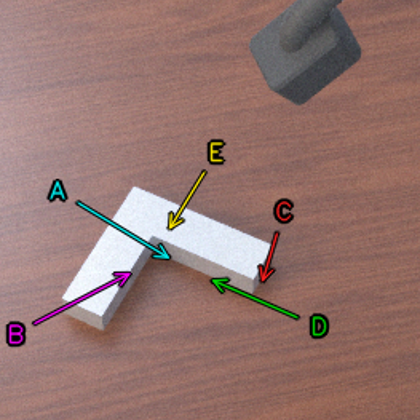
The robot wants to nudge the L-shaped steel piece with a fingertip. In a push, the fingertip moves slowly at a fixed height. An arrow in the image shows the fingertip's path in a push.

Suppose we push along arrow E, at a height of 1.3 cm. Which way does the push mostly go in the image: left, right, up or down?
down

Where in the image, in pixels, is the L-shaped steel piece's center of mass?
(159, 253)

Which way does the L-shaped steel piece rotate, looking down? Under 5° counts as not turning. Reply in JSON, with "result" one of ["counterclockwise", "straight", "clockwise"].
{"result": "straight"}
